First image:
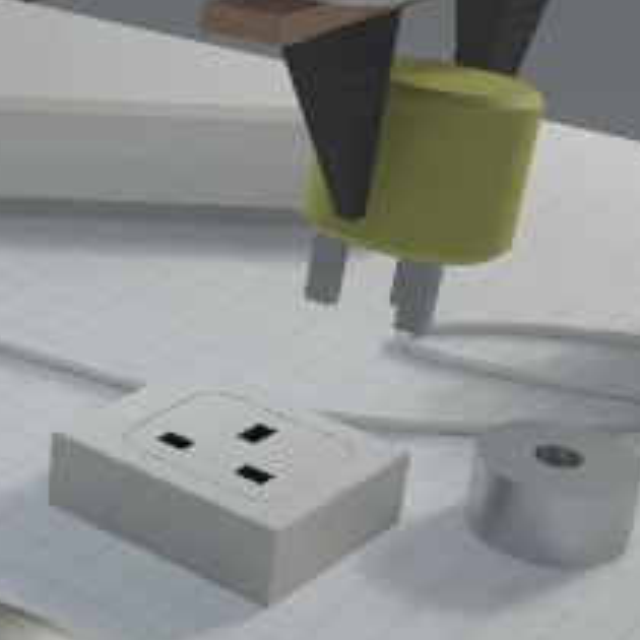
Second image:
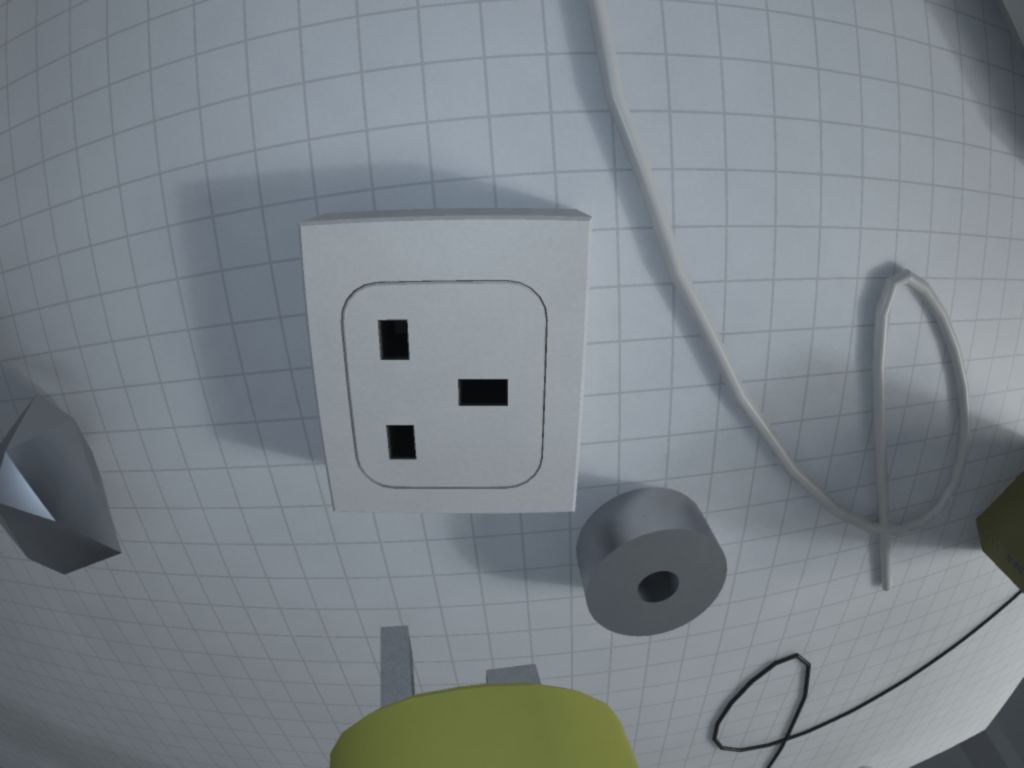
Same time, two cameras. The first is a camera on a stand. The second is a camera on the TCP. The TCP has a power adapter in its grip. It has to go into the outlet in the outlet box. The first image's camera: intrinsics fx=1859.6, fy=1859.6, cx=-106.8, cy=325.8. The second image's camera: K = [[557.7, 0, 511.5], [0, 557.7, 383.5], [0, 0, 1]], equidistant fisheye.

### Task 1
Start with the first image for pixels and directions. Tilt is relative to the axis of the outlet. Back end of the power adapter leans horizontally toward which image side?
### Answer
Right
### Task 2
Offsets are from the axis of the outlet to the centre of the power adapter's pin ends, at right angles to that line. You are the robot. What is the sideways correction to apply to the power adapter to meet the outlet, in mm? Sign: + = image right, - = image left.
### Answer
-28.9 mm
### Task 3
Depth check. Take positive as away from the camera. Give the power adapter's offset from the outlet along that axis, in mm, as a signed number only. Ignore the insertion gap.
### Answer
-12.3
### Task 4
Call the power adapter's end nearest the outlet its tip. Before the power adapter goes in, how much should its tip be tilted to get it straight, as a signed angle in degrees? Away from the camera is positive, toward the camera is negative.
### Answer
+7°
